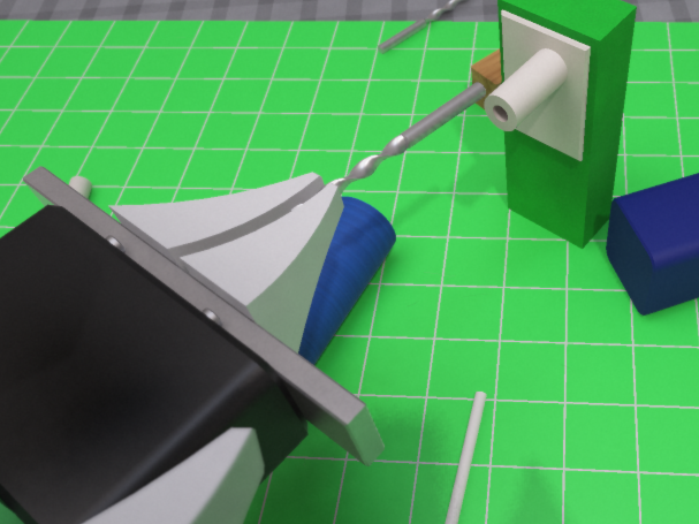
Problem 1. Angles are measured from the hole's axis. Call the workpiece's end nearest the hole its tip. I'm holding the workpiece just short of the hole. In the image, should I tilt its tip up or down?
Up

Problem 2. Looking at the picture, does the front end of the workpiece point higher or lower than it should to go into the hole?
lower

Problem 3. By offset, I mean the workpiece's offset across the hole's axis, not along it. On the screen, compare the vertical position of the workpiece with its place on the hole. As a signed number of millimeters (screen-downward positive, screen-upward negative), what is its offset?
-9.1 mm

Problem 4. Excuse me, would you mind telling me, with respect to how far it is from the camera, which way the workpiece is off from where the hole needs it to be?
Too near the camera

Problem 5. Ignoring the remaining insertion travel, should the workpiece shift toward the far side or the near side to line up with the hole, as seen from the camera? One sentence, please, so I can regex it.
It should shift toward the far side.

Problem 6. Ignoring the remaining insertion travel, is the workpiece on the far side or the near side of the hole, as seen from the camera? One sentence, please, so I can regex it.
It is on the near side.

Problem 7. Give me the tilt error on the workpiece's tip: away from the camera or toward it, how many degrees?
Toward the camera, 3°

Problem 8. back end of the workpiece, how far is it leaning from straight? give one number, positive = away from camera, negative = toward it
+3°

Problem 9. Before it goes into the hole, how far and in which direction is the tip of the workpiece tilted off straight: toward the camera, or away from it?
3° toward the camera
